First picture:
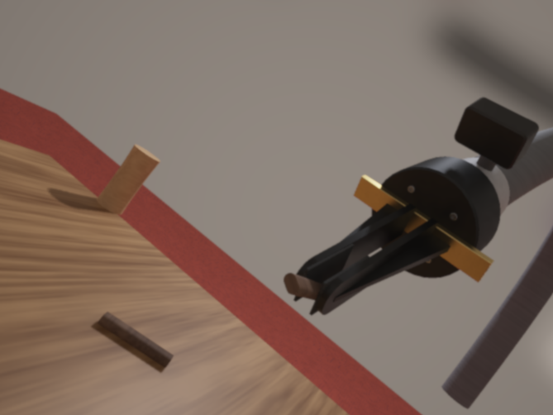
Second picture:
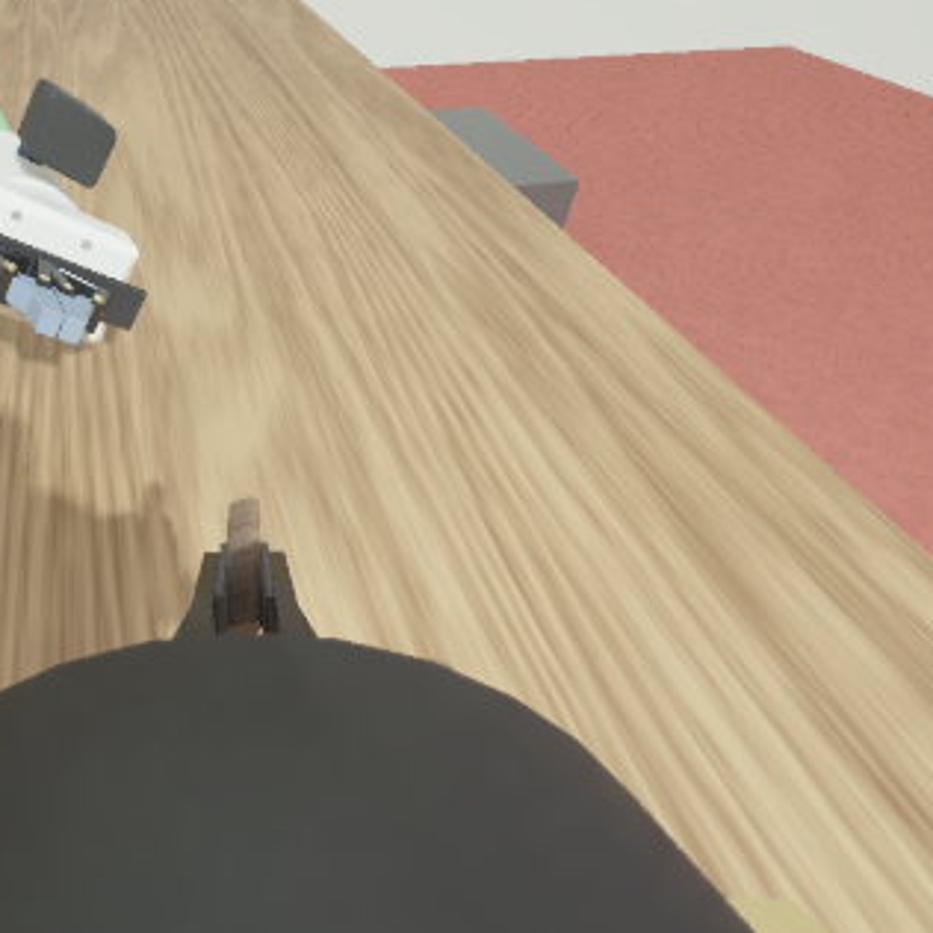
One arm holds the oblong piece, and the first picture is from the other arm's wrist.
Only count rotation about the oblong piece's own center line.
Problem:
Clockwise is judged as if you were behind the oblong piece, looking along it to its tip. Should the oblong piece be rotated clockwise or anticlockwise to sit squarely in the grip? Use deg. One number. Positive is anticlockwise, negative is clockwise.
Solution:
-29
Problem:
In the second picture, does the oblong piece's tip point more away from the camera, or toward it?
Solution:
Away
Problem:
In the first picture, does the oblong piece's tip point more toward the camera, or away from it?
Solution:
Toward
